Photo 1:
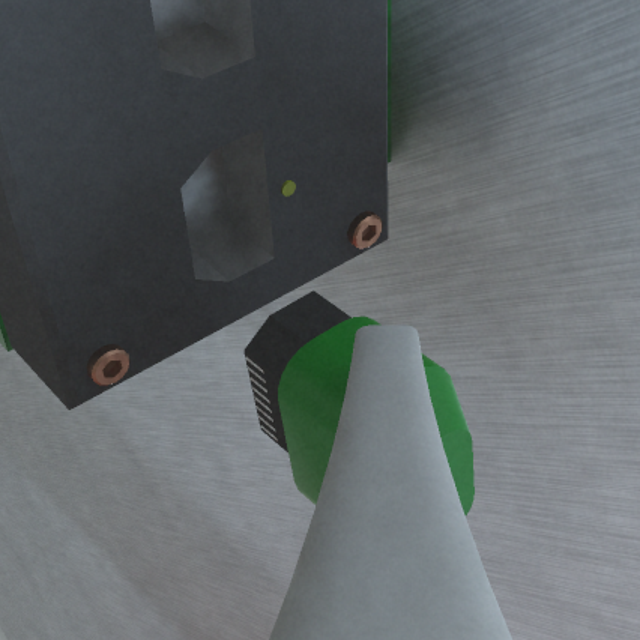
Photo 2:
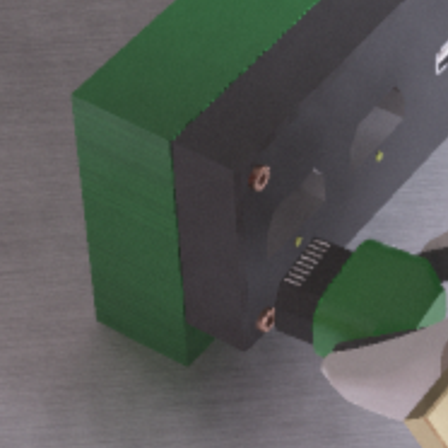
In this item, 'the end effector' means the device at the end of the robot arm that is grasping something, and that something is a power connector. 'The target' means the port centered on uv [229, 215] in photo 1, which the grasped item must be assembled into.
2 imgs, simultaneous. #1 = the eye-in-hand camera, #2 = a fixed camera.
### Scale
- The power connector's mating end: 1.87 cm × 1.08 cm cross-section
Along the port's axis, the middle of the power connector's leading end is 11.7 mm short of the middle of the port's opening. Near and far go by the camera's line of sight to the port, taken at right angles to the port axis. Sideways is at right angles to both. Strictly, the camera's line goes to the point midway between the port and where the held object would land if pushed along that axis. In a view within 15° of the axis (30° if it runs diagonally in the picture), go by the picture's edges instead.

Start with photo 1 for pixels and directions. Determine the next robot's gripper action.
Swing the power connector's back end 3° toward the bottom of the picture and 5° further from the camera, pivoting on its tip. Move the power connector 0.9 cm toward the top of the picture and 1.3 cm nearer to the camera. Then guide it straight in.
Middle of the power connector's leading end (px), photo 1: (287, 369)
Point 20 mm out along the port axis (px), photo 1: (334, 302)
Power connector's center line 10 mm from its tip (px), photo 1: (337, 409)
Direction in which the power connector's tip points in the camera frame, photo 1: [-0.66, -0.48, 0.57]
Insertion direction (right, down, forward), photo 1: [-0.66, -0.55, 0.50]
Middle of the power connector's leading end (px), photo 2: (297, 277)
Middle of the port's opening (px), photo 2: (296, 209)
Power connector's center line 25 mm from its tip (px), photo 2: (413, 322)
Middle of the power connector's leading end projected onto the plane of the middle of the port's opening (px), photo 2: (248, 253)
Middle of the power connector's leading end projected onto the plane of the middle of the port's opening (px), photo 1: (231, 319)

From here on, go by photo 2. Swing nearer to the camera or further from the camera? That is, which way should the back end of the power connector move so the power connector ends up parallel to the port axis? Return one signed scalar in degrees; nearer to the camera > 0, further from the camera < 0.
4
